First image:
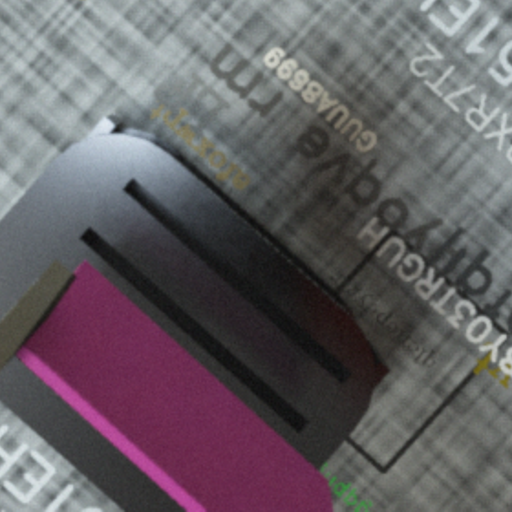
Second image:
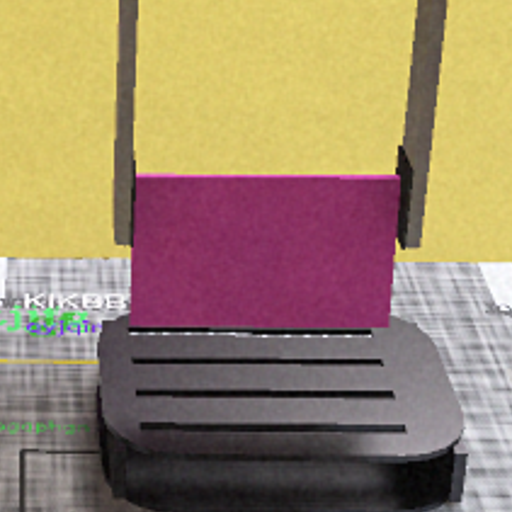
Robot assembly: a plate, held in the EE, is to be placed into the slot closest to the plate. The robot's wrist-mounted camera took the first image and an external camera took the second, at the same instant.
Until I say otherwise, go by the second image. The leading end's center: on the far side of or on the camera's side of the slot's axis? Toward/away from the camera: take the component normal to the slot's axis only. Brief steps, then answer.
The second image: leading end at [258, 325], slot at [264, 393]
The first image: leading end at [203, 373], slot at [194, 330]
Let g be the gap along the axis, d the offset away from the second image's camera, and s the offset to the right in the second image
s ≈ -2.7 mm
In the second image it looks 16.7 mm out along the axis: 0.83 g + 0.56 d = 16.7
In the first image it looks 2.6 mm across the axis (right is positive): -0.72 d - 0.7 s = 2.6
Solving: g = 20.8 mm, d = -1.0 mm
Final answer: camera's side
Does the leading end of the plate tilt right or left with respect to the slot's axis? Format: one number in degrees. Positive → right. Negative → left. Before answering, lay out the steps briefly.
Leading end at [258, 325]
30 mm back along its center line: [264, 216]
If it were straight, that would be at [265, 220]
The difference has a component of 1.9 px left
At about 4.17 px/mm, that's 1.9 / 4.17 = 0.5 mm
Its back end leans asin(0.5 / 30) = 1° that way, so its leading end points right
Final answer: +1
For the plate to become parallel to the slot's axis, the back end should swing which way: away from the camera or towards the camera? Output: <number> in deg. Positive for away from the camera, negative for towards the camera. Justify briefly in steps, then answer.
If it were straight, the plate would be seen about 58° from end-on
It's seen about 62° from end-on
Its back end leans 62 - 58 = 4° away from the camera, so its leading end points towards the camera
Final answer: -4
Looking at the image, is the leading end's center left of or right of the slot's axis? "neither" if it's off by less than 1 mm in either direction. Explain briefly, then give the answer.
Leading end at [258, 325], slot at [264, 393]
Gap along the axis ≈ 20.8 mm
Pushed straight in, it lands at [253, 394]
Its miss has a component of 10.9 px left
Scale that way ≈ 3.99 px/mm
Offset = 10.9 / 3.99 = 2.7 mm
Final answer: left
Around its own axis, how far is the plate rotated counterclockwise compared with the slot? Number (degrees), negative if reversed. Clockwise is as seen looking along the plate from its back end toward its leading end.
-1
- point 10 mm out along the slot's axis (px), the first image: [192, 345]
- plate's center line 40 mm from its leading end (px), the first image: [185, 496]
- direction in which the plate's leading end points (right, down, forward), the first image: [0.04, -0.05, 1.00]
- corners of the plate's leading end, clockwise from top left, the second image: [132, 322], [384, 324], [386, 328], [132, 326]
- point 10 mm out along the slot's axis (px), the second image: [267, 360]
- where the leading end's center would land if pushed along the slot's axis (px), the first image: [205, 337]
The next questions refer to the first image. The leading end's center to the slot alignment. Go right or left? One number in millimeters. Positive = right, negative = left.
-2.5
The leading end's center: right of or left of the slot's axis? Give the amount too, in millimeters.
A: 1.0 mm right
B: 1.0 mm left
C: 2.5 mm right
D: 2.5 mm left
C
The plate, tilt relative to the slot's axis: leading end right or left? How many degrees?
right, 2 degrees
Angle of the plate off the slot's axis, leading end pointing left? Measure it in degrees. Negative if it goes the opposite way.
-2
